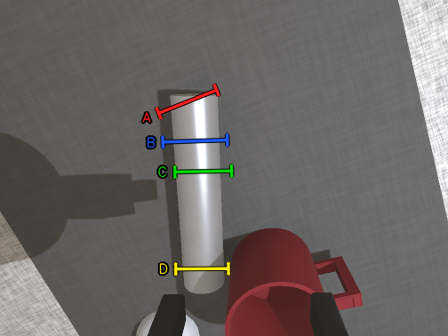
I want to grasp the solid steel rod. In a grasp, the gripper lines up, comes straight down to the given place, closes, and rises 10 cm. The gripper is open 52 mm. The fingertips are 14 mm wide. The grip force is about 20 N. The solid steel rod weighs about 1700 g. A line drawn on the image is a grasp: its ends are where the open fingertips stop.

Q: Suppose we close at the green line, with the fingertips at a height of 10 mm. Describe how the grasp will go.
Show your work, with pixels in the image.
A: Open fingertips: (174, 171) and (231, 170)
Way in: clear.
The fingers overlap it by 29 mm from their tips.
Width at the pads: 39 mm
Once gripped, the pads press on it head-on.
Weight: about 1700 g
Center of mass: (199, 195), 20 mm horizontally from the middle of where it's gripped
That's more twist than the pads can resist.
Answer: It swings in the fingers, since they grip too far from its center of mass.
